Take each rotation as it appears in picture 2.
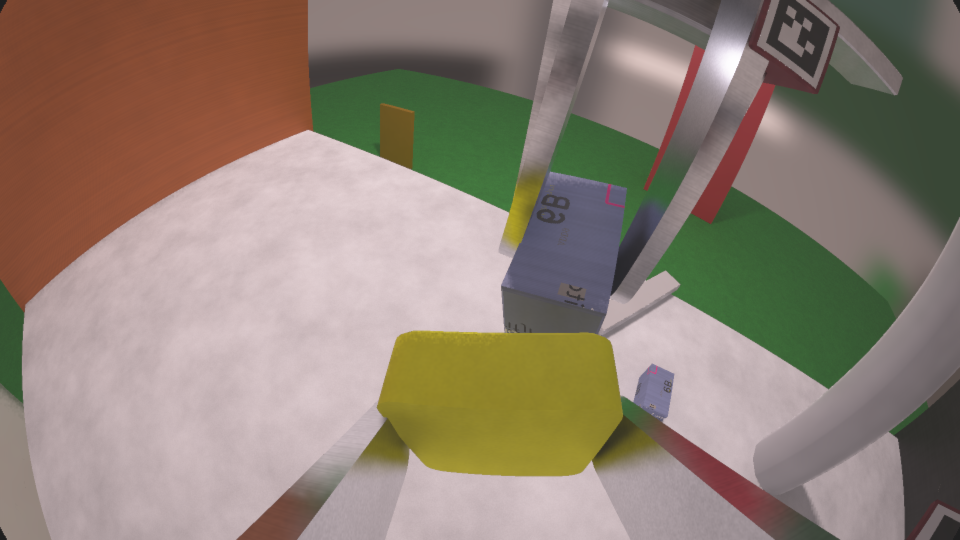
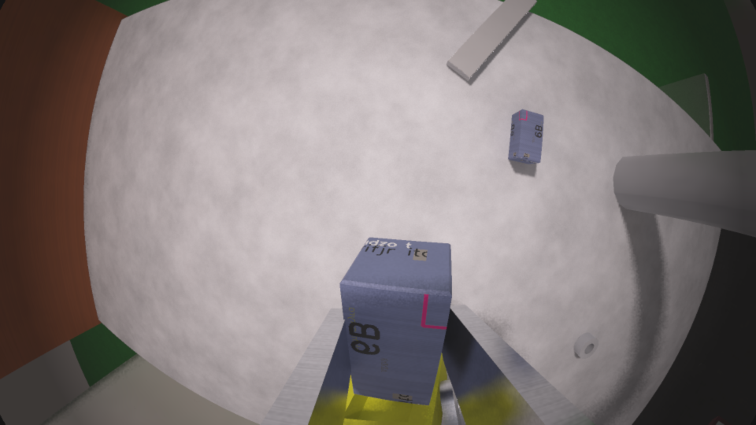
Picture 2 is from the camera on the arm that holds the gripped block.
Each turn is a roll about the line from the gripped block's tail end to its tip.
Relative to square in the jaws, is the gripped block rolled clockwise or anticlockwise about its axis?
clockwise
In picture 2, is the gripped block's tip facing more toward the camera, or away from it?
away
